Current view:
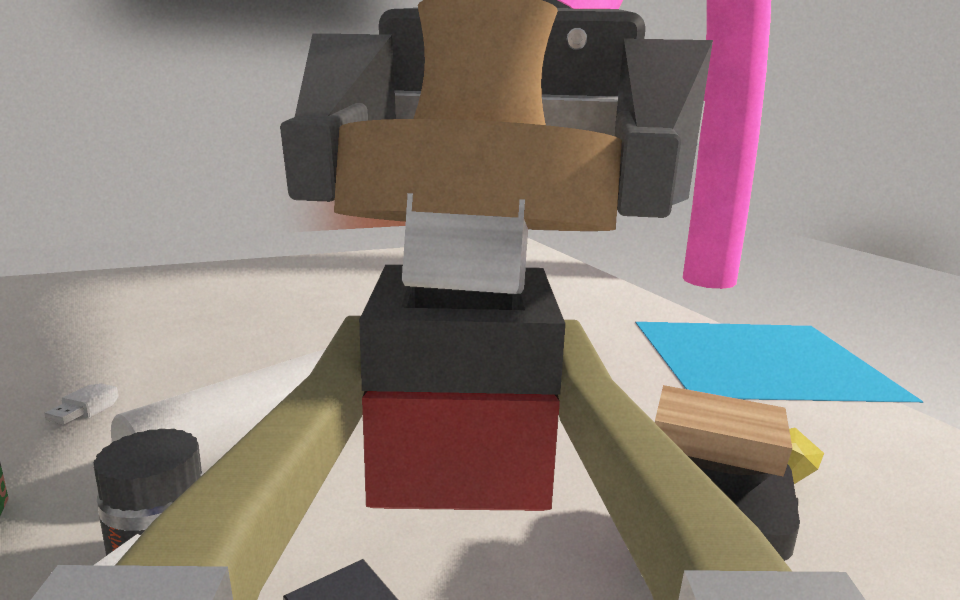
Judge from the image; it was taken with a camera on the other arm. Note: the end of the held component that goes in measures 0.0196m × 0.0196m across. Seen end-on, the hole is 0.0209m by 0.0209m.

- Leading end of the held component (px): (467, 289)
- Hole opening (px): (463, 290)
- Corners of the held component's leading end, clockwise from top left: (404, 285), (426, 286), (520, 293), (515, 293)
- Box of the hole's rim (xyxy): [405, 274, 520, 308]
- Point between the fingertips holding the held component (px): (472, 169)
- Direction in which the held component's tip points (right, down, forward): [-0.07, 1.00, 0.02]
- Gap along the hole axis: 0.30 cm
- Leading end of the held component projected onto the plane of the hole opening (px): (466, 305)
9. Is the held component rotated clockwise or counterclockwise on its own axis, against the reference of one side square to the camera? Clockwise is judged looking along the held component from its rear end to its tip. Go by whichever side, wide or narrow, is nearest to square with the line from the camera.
Clockwise
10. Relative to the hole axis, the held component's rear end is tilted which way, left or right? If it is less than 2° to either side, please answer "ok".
Right
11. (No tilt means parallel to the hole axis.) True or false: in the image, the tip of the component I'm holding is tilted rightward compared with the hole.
False
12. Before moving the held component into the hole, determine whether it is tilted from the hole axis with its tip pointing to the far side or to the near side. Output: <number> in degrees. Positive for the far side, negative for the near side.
-17
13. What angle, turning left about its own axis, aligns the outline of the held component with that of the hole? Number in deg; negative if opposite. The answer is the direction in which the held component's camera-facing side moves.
-8
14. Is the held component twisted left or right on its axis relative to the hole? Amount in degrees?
Left, 8°
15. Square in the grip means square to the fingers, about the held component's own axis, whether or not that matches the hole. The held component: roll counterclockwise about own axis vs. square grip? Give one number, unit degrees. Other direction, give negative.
0
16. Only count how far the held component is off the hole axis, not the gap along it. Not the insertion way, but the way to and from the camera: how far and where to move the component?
9.3 mm farther from the camera
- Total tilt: 18°
